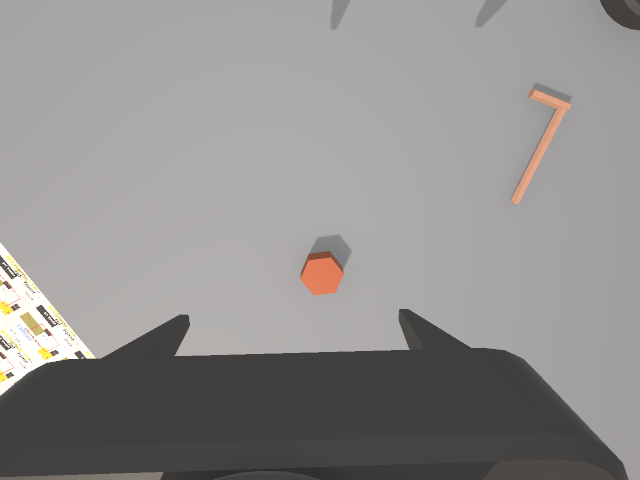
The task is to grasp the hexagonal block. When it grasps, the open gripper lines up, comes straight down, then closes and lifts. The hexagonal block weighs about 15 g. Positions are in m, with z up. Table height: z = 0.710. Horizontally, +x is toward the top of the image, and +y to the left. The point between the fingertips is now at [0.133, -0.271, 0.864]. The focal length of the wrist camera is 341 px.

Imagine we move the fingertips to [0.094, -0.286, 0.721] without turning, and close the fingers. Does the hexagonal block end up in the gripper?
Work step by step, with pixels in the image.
Open fingertips: [268, 274] and [373, 272]
Their height above the table: 0.011 m
Way in: clear.
The fingers overlap it by 0.006 m from their tips.
Width at the pads: 0.036 m
Once gripped, the pads press on it head-on.
Weight: about 15 g
Center of mass: [321, 272], 0.001 m horizontally from the middle of where it's gripped
The pads can hold that.
Answer: Yes.

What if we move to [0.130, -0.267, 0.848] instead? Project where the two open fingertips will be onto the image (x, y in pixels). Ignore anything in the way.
[192, 310] and [381, 305]

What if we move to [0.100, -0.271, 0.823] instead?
[220, 334] and [377, 330]
